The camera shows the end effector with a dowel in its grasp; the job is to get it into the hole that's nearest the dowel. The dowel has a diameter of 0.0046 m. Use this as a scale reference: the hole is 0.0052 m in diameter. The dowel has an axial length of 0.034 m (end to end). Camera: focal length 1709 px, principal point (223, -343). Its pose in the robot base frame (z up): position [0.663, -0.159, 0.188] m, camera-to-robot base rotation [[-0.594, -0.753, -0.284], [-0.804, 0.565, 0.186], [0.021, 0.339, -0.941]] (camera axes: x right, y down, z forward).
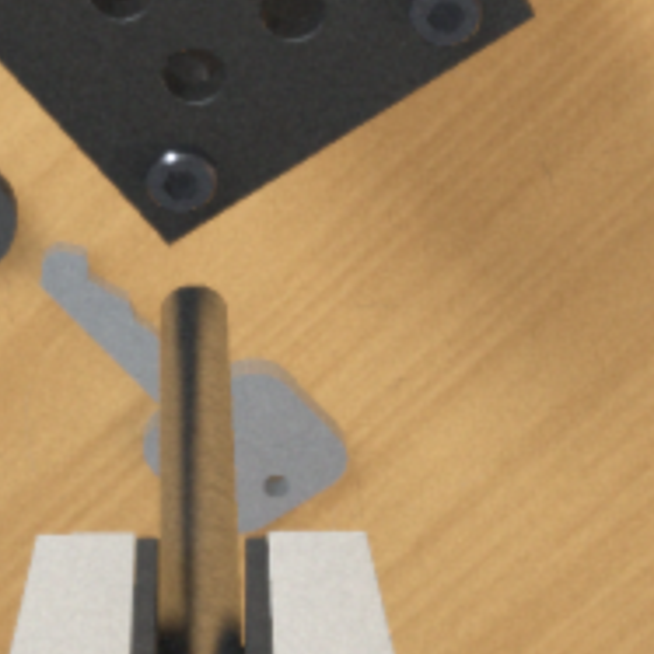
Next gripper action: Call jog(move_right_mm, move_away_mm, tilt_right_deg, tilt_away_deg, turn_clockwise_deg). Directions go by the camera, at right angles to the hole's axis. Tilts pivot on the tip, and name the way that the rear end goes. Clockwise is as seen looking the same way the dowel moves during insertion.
jog(0.2, -0.1, -1, 0, 0)
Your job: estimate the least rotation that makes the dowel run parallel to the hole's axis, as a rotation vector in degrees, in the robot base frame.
[-1, 0, 0]
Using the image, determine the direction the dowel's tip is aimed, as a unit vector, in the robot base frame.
[0.01, 0.01, -1.00]
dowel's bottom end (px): (193, 309)
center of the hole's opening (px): (194, 76)
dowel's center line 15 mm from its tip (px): (197, 484)
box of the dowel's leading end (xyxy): [159, 281, 227, 336]
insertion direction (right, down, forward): [-0.02, -0.34, 0.94]
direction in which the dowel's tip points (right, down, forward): [-0.03, -0.34, 0.94]
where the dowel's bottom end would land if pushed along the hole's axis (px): (192, 77)
